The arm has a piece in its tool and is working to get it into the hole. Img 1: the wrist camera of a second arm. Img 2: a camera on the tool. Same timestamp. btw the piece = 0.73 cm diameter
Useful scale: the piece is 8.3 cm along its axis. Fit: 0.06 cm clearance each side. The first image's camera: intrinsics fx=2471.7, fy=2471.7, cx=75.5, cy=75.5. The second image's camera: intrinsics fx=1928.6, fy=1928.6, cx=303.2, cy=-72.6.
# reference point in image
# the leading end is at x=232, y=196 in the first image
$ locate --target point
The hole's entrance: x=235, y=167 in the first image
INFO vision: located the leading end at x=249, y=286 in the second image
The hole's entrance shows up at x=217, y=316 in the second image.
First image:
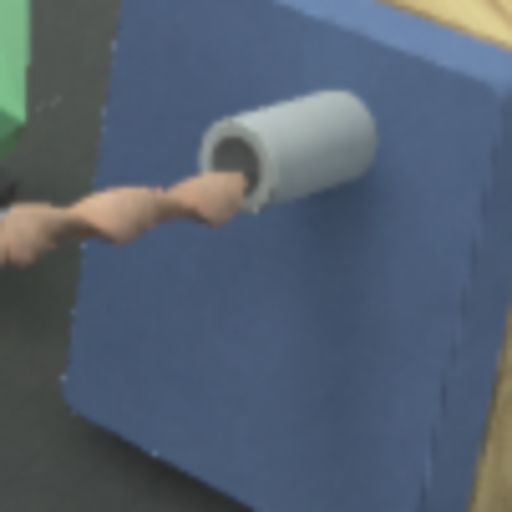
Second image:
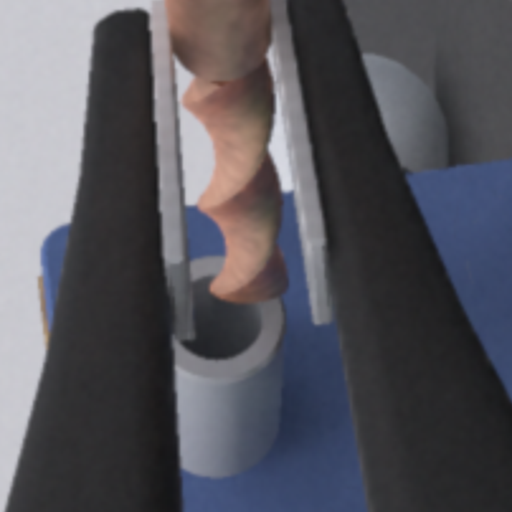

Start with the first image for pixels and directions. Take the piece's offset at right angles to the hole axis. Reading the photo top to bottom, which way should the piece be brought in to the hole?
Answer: Toward the top

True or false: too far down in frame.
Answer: True

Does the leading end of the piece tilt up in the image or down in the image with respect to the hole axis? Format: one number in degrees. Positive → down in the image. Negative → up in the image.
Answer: +5
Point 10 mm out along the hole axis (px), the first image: x=188, y=181
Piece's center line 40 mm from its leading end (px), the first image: x=20, y=235
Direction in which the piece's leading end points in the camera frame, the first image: [0.69, -0.08, 0.72]
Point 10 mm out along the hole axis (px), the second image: x=217, y=267
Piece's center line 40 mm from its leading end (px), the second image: x=226, y=77
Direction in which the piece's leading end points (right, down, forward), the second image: [0.02, 0.55, 0.84]
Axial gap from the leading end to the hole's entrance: 1.9 mm
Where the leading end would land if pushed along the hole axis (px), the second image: x=249, y=295
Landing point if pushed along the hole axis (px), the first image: x=241, y=193
